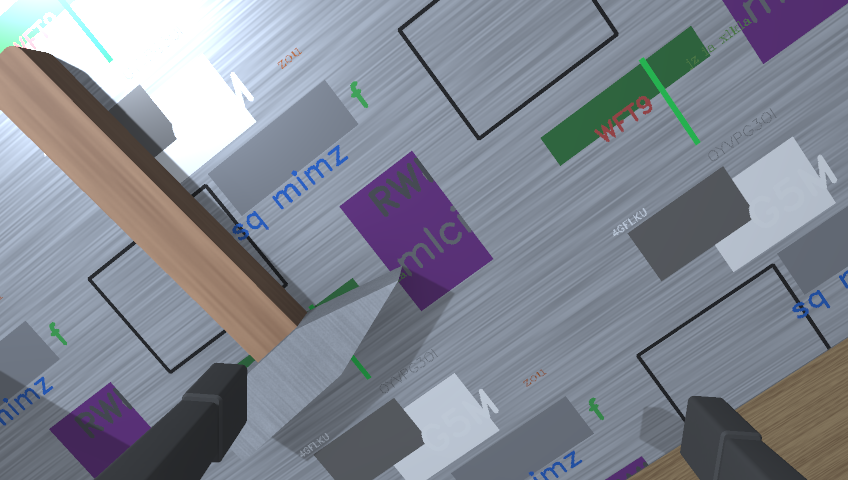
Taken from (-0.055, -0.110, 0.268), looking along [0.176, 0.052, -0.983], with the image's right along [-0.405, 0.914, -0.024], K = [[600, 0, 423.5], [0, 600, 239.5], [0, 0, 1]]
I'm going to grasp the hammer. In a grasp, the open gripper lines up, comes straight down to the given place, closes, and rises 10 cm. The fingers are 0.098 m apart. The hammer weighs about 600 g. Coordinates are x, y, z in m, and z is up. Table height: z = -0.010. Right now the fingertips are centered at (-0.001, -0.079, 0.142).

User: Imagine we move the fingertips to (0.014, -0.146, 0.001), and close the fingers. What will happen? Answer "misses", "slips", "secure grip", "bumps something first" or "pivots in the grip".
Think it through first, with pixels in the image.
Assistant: Open fingertips: (195, 230) and (411, 244)
Their height above the table: 0.011 m
Way in: a finger hits the hammer at (170, 218).
Answer: bumps something first

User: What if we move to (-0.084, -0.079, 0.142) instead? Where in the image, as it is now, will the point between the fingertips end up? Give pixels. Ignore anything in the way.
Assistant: (638, 56)

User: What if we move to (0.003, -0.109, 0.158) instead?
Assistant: (321, 407)
